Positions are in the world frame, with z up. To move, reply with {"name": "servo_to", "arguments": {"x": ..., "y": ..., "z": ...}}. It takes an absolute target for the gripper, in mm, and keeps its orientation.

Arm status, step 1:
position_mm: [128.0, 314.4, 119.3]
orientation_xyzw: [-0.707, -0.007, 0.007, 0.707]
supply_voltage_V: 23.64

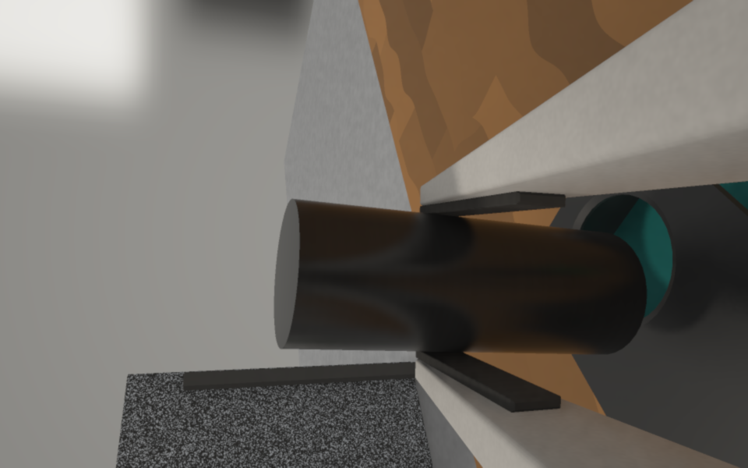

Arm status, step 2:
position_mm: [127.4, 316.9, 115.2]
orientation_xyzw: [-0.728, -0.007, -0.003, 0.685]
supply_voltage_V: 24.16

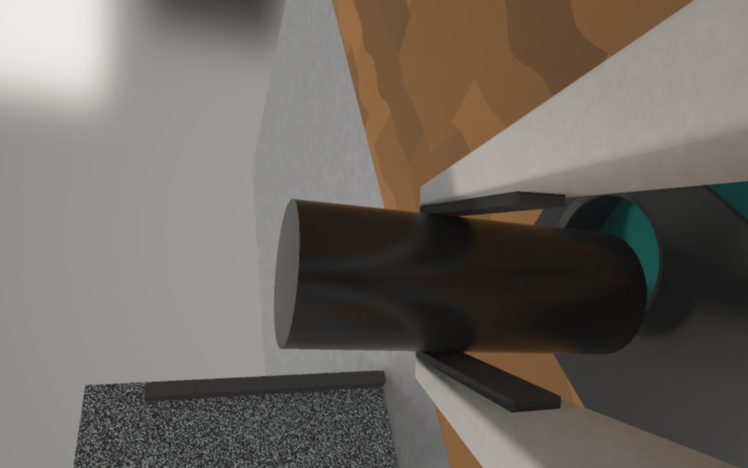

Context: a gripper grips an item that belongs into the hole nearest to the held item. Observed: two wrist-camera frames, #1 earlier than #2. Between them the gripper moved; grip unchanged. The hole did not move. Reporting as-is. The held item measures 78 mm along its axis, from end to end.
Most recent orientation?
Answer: [-0.728, -0.007, -0.003, 0.685]

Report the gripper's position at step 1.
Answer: [128.0, 314.4, 119.3]

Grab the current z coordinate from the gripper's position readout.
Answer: 115.2
